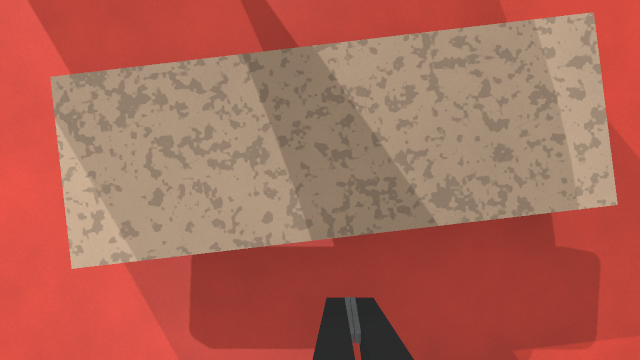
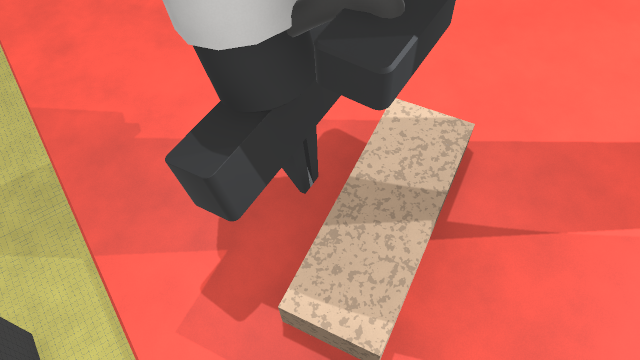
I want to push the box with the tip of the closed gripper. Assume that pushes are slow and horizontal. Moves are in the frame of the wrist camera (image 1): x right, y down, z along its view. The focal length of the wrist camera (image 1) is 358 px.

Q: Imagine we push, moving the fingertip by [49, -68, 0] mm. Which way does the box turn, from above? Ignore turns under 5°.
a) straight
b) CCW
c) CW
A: b

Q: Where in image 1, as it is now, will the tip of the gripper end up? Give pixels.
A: [487, 110]

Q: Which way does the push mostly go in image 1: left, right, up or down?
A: up
